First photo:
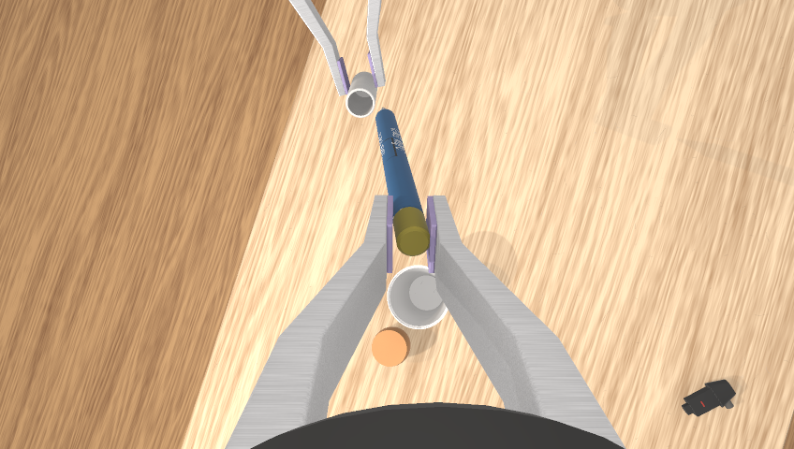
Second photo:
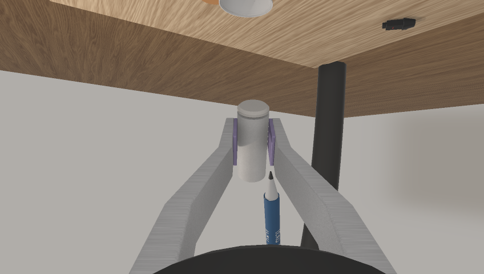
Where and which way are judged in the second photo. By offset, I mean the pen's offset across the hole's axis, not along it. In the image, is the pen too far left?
No
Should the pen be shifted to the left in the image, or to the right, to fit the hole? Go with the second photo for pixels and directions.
It should be shifted to the left.
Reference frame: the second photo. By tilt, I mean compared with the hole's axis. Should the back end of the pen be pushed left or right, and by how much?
Left, 4.8°
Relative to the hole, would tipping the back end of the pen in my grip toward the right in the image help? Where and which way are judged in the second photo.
No
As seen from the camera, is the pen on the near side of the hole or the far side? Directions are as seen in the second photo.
far
